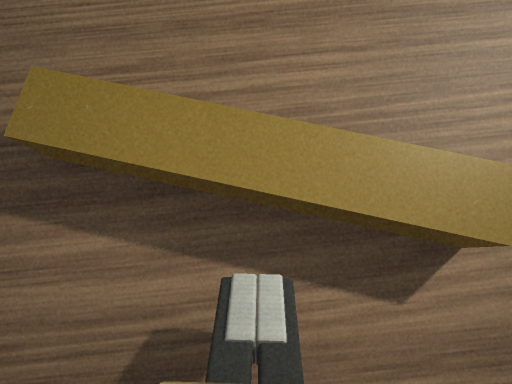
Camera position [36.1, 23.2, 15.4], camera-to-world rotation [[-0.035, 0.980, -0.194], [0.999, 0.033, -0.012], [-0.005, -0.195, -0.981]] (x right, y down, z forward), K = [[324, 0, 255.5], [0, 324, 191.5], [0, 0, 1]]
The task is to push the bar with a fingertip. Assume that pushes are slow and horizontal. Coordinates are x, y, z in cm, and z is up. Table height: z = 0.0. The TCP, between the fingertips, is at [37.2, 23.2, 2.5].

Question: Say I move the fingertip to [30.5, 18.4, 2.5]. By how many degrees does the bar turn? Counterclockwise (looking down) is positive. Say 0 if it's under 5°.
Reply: -14
